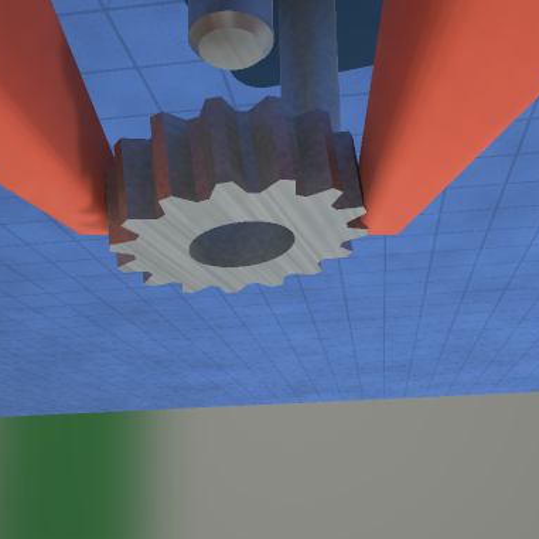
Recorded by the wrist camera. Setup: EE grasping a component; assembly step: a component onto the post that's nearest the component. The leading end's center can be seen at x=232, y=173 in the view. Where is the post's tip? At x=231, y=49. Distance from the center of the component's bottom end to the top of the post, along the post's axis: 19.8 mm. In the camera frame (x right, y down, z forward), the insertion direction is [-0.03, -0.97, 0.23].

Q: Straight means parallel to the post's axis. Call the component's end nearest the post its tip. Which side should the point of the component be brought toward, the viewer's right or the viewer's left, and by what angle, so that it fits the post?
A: The viewer's right, 6°
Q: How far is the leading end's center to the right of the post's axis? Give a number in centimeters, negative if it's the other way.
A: 0.00
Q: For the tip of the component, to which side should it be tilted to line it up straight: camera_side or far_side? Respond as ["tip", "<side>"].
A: ["tip", "camera_side"]
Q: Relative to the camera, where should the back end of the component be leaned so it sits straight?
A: Away from the camera
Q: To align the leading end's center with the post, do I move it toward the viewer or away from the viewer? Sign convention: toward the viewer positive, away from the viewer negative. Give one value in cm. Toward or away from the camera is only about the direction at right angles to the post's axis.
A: 0.04
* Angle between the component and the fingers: 88°
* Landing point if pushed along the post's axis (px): x=231, y=51
